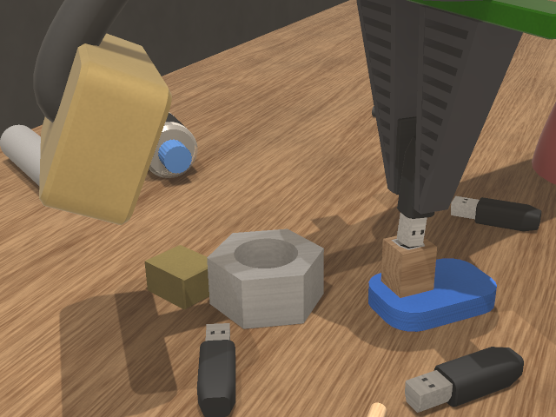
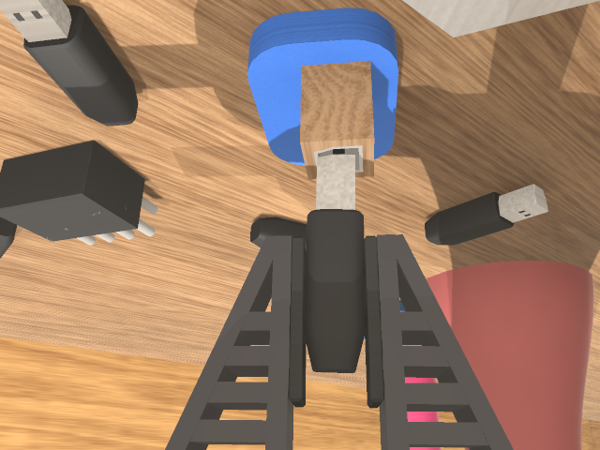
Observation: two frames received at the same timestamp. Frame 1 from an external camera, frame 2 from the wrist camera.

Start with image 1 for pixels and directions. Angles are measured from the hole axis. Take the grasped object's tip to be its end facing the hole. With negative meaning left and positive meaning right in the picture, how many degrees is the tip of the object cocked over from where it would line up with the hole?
-4°
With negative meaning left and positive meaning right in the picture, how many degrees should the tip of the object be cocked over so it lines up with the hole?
4°
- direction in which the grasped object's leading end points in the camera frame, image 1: [-0.07, 0.91, 0.41]
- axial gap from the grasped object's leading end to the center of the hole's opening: 0.5 mm
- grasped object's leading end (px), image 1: (410, 242)
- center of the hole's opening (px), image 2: (339, 160)
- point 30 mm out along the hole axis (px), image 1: (414, 166)
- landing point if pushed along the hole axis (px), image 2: (335, 160)
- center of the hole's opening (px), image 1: (409, 242)
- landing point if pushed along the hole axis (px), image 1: (410, 243)
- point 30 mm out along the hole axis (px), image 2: (341, 308)
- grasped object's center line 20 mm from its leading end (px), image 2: (335, 259)
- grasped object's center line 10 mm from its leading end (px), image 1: (414, 217)
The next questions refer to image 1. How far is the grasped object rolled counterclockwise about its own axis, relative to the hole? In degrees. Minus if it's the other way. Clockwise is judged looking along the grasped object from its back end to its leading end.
-3
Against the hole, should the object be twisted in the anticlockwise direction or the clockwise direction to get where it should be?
anticlockwise
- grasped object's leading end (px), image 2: (336, 162)
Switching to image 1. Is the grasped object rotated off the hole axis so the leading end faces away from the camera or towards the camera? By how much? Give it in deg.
1° towards
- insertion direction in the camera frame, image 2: [0.01, -0.91, 0.41]
